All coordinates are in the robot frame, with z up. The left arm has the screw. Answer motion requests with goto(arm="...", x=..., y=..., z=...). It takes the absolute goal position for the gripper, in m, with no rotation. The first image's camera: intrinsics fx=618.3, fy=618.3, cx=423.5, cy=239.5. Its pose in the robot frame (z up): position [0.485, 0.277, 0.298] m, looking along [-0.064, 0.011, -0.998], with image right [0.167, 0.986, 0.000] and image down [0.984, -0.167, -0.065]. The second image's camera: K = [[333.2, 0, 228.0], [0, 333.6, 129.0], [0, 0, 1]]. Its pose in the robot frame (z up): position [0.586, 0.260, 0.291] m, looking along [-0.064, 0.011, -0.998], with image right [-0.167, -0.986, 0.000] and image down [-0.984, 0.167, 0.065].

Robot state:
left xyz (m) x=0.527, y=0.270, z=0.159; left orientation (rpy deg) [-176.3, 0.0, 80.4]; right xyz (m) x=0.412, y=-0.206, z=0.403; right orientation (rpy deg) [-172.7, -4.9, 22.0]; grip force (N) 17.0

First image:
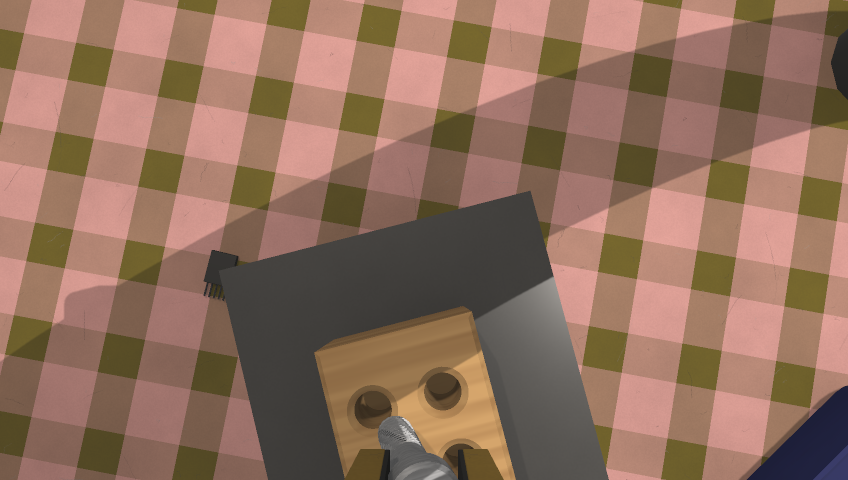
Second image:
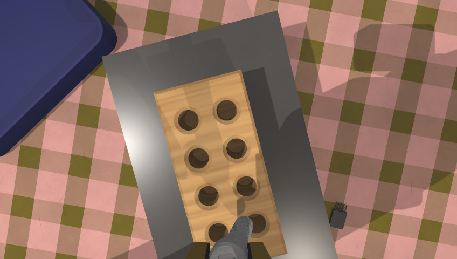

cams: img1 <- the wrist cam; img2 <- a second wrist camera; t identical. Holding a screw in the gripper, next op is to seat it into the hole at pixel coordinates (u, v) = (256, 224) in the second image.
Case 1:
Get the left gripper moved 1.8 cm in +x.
goto(arm="left", x=0.545, y=0.270, z=0.159)
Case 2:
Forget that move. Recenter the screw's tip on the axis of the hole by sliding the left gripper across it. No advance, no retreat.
goto(arm="left", x=0.522, y=0.264, z=0.159)
